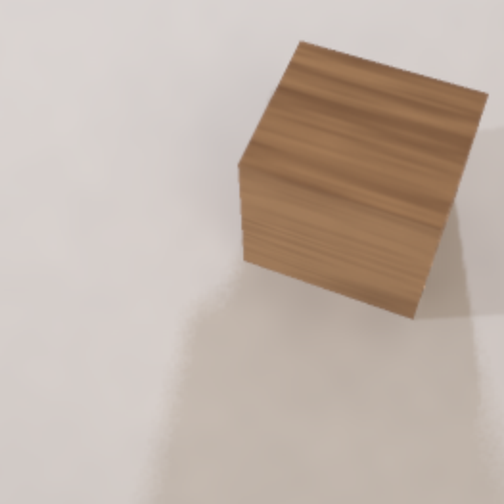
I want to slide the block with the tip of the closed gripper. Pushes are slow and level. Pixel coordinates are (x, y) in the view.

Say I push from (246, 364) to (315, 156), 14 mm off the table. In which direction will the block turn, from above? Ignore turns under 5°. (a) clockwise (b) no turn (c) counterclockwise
a
